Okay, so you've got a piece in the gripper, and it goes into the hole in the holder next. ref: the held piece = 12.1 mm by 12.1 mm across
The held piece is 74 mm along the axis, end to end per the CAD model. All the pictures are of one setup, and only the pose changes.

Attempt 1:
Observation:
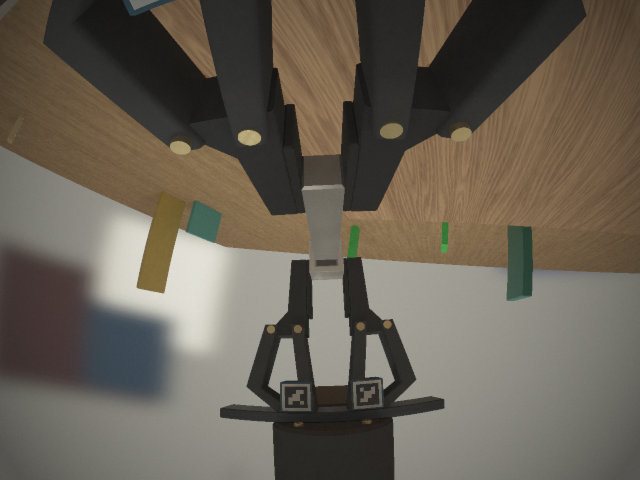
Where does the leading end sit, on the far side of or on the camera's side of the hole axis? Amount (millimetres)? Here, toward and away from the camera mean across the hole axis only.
0.0 mm
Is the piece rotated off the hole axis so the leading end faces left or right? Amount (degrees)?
0.0°
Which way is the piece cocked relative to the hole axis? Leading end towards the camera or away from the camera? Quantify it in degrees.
0.0°
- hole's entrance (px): (326, 255)
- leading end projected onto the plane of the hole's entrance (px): (326, 255)
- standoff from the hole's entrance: 11.0 mm

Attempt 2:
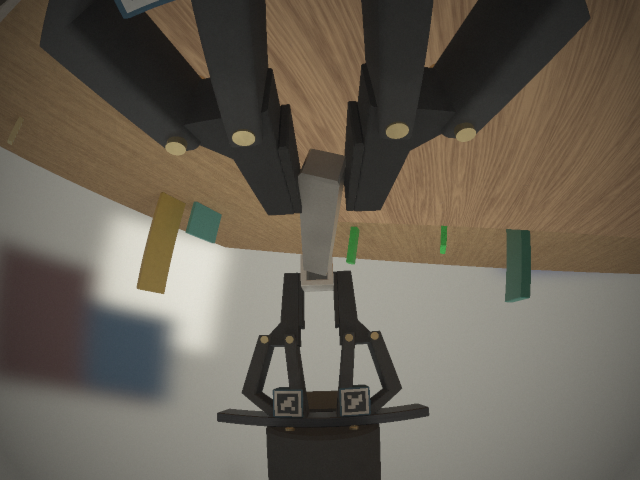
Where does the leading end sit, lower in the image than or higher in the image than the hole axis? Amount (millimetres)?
1.9 mm lower
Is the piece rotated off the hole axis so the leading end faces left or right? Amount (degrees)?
3.7° left
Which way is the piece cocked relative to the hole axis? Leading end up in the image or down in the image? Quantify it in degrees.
7.7° down
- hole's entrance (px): (316, 269)
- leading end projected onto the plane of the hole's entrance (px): (319, 272)
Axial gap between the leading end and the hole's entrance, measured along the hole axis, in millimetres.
Unclear when looking along the axis: about 13 to 31 mm. A side view would help.

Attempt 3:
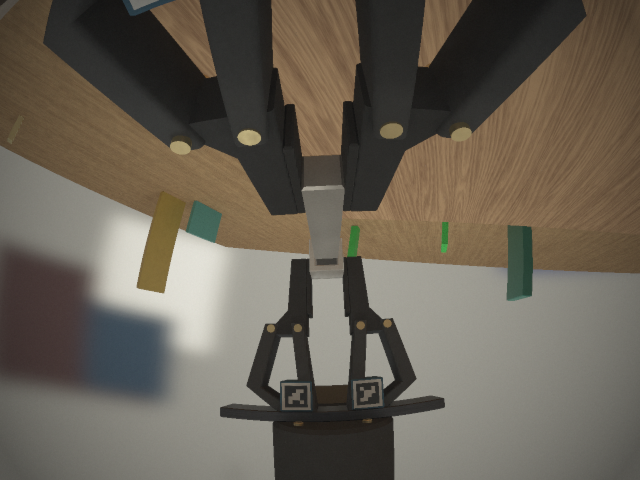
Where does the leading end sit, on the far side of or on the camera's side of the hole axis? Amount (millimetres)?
0.1 mm to the far side
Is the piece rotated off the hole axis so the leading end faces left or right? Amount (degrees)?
0.1° right
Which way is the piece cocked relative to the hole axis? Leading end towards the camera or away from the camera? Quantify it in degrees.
0.6° away
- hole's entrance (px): (326, 254)
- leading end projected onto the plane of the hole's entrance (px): (326, 253)
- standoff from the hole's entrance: 10.7 mm

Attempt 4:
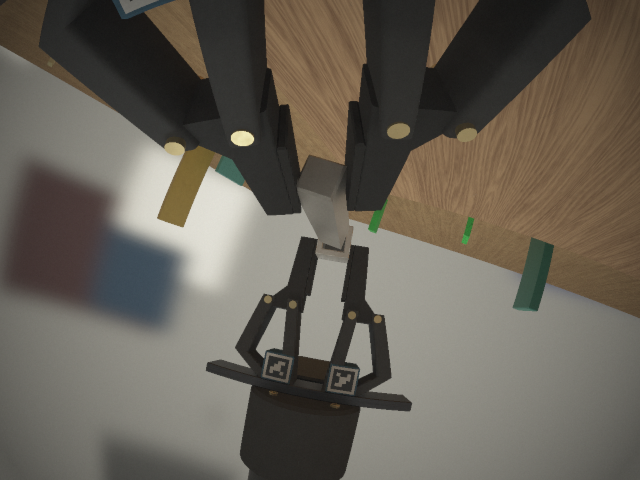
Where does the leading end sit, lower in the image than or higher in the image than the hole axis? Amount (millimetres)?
0.1 mm lower
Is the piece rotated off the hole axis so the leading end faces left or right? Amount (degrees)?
2.7° right
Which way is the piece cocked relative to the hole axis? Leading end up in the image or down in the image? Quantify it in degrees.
0.6° down
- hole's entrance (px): (334, 239)
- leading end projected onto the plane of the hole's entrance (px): (334, 239)
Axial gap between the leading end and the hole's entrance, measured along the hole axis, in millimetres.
Unclear when looking along the axis: about 3 to 20 mm. A side view would help.

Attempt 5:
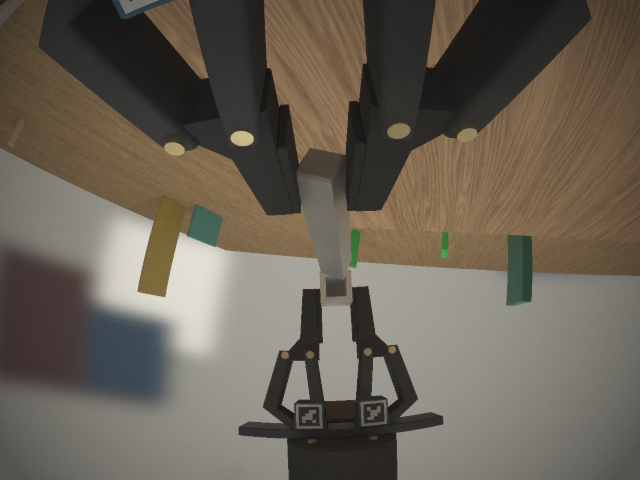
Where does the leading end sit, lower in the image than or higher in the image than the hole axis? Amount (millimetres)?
4.9 mm higher
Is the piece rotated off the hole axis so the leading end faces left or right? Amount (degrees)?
4.8° right
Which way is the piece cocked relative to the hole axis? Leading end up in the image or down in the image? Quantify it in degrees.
9.4° down
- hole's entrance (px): (336, 286)
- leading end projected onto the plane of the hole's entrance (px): (335, 278)
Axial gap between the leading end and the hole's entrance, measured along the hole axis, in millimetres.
Unclear when looking along the axis: about 20 to 38 mm. A side view would help.

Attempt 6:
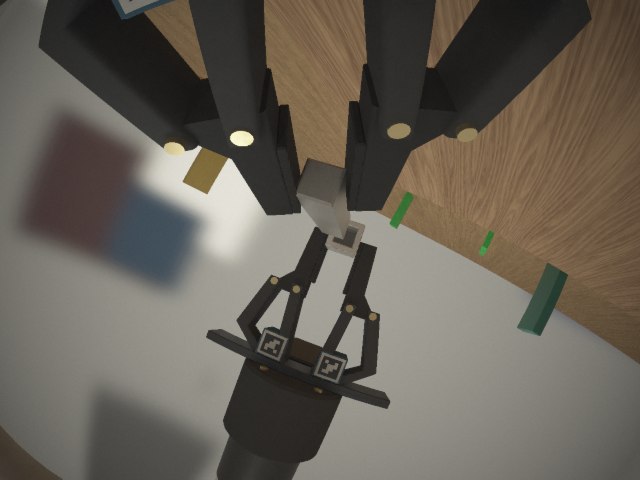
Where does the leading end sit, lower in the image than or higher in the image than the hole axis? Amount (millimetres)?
1.7 mm higher
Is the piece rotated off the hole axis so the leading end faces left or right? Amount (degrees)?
1.3° right
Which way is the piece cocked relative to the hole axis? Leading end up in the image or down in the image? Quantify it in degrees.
2.3° up
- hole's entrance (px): (345, 234)
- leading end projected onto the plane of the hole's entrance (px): (337, 232)
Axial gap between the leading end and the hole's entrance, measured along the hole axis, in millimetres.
Unclear when looking along the axis: about 10 to 28 mm. A side view would help.

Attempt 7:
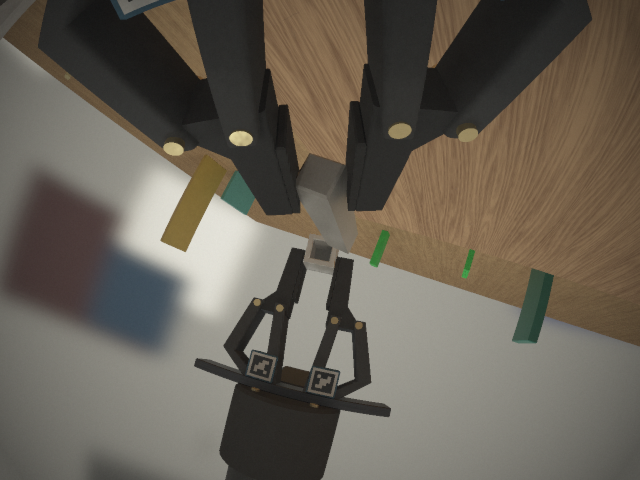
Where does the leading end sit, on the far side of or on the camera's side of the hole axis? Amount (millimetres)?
3.1 mm to the camera's side
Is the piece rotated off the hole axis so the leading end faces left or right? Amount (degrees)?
6.9° right
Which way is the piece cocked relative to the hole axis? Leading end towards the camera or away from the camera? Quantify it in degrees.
3.6° away
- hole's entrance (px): (321, 250)
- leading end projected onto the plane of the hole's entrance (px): (342, 253)
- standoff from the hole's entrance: 26.2 mm

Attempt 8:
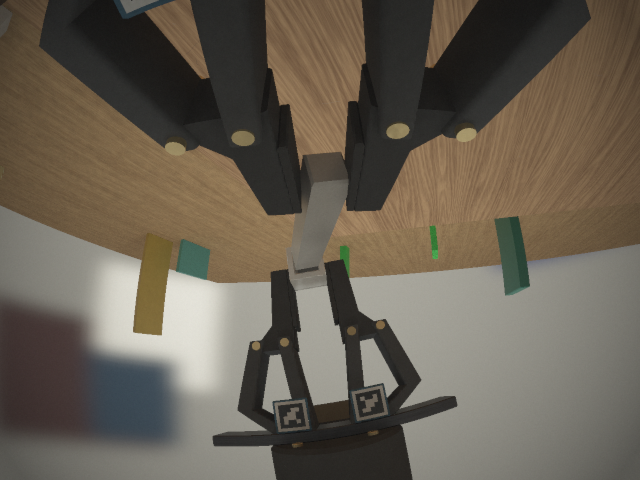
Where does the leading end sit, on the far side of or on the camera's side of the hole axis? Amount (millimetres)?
0.0 mm
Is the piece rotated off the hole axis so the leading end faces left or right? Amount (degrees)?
10.4° left
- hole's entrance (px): (305, 260)
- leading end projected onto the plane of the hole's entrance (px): (305, 260)
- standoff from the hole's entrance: 4.1 mm
